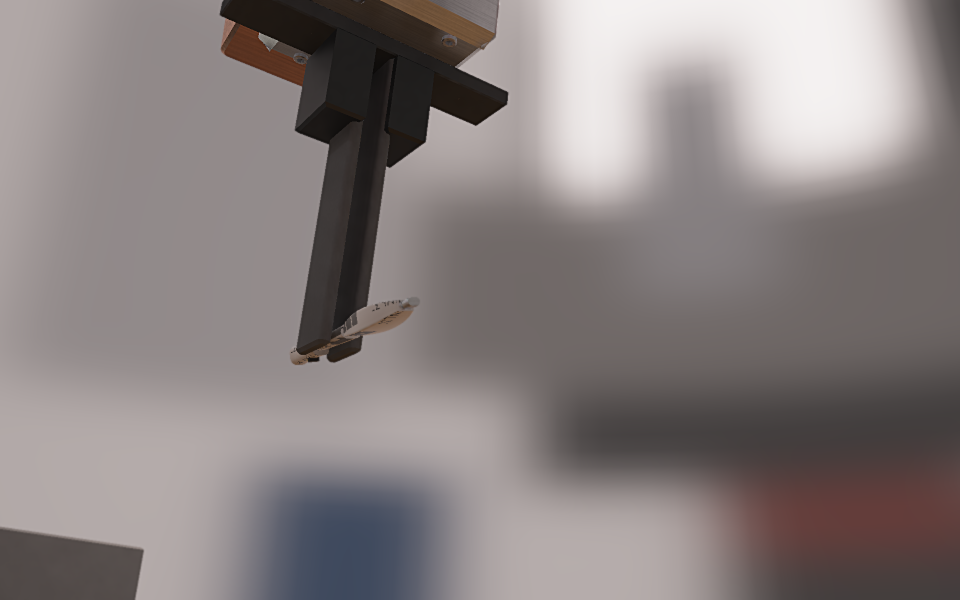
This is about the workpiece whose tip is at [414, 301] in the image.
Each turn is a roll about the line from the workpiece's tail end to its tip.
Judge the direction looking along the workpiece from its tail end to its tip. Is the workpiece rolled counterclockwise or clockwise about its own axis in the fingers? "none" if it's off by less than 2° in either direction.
clockwise

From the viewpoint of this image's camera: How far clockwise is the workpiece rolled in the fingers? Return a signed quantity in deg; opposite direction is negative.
-17

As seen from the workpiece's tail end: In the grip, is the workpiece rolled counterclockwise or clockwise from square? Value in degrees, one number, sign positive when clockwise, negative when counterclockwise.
+17
